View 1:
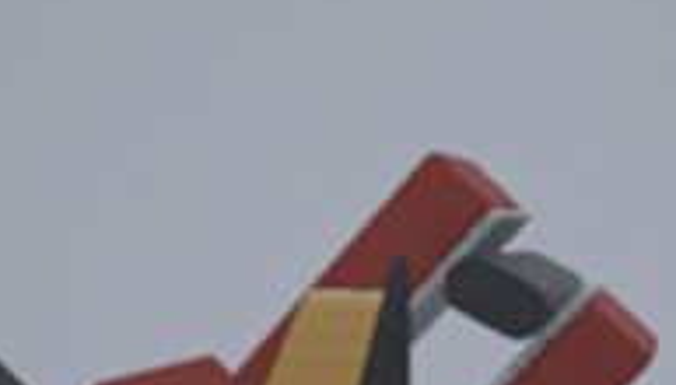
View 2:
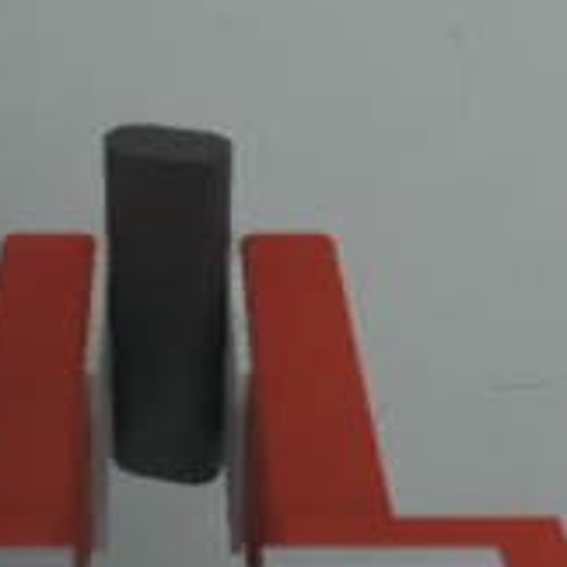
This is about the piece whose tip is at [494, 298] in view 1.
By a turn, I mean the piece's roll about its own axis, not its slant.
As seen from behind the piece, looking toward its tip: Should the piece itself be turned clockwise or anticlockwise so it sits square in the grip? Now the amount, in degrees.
17° anticlockwise
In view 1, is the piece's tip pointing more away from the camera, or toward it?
toward
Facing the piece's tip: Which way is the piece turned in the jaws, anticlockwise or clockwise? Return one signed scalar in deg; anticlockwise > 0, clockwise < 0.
17
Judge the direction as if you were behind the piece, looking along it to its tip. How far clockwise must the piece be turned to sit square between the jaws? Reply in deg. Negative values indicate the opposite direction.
-17
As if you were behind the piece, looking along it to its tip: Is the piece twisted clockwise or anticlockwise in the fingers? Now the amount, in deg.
17° clockwise
